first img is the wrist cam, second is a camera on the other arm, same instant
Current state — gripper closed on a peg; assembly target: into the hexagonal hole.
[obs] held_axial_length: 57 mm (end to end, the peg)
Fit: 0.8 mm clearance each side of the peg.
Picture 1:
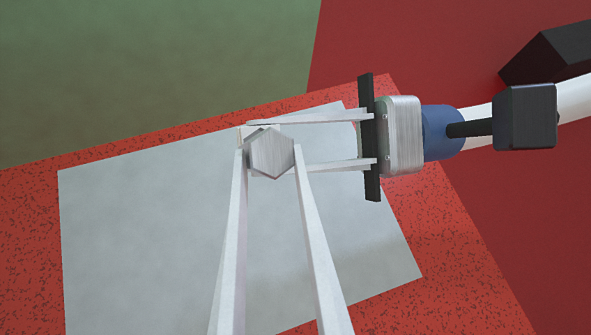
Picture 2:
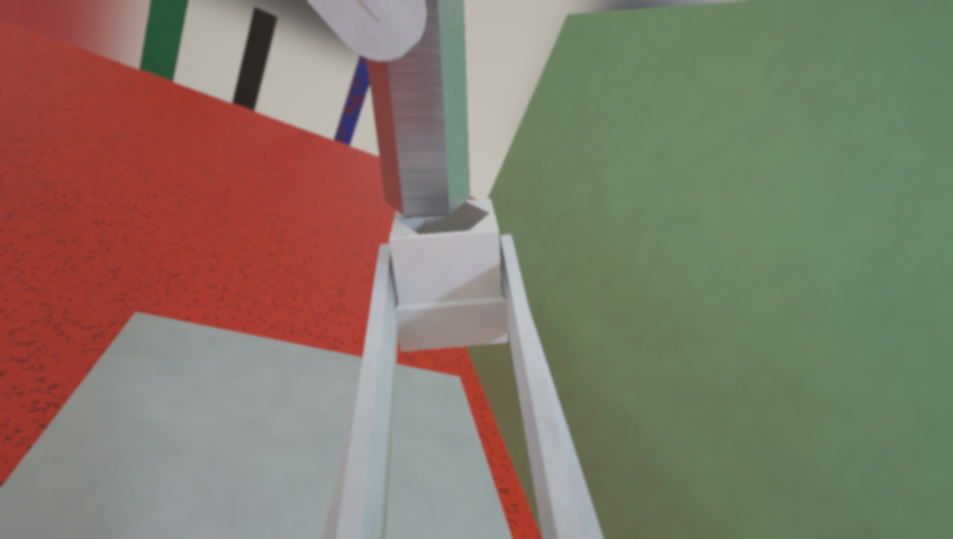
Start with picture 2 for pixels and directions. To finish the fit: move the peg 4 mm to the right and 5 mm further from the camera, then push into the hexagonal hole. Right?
No. That move goes the wrong way. Swing the peg's back end 3° further from the camera, pivoting on its tip. Move the peg 4 mm to the right and 5 mm nearer to the camera. Then push it straight in.
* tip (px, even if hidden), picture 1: (256, 155)
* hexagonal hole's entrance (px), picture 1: (262, 148)
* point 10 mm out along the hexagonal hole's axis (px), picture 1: (264, 147)
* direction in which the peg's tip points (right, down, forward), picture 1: [-0.28, -0.02, 0.96]
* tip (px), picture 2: (428, 203)
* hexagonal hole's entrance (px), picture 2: (443, 216)
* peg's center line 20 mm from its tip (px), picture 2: (422, 138)
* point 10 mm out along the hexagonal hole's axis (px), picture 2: (440, 184)
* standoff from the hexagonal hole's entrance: 3 mm
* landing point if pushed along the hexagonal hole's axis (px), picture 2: (429, 211)
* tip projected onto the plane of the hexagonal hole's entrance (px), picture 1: (255, 155)
